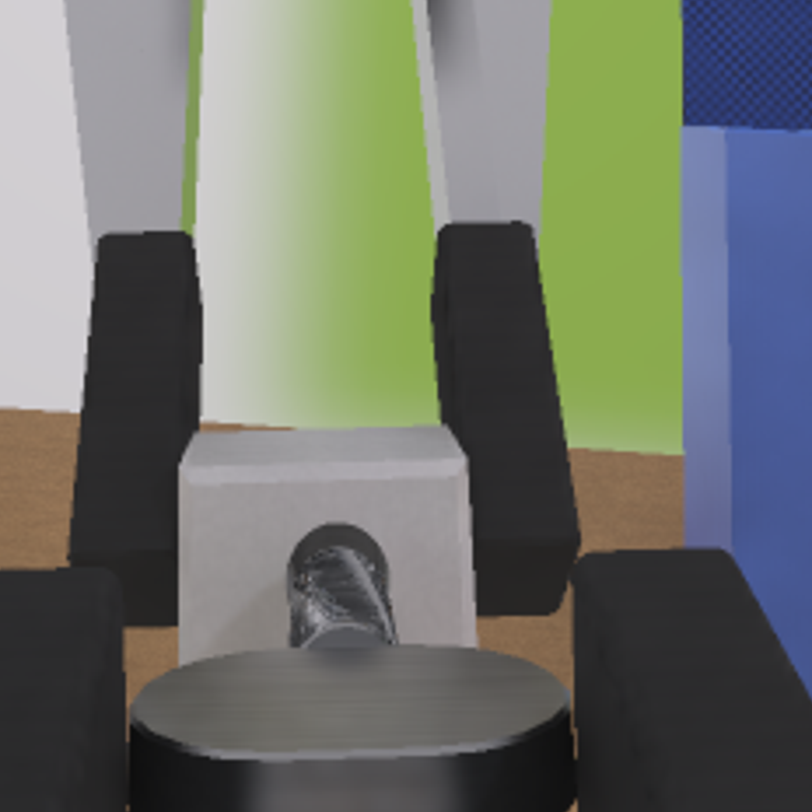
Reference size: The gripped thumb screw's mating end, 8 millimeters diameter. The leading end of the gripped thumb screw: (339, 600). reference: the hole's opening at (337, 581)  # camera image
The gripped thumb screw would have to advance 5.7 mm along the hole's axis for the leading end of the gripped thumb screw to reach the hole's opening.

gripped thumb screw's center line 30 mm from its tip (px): (350, 739)
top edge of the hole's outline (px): (337, 522)
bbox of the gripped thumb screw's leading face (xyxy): [292, 547, 386, 654]
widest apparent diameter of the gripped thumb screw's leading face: 107 px
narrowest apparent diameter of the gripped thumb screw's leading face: 94 px
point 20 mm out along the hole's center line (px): (344, 656)
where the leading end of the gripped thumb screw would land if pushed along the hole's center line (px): (337, 581)
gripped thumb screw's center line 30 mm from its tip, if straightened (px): (350, 739)

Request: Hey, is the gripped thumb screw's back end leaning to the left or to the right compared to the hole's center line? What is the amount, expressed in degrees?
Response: 0.0°

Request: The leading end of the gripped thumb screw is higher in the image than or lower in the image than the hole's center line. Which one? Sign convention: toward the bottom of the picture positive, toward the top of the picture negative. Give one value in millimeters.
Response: 0.0
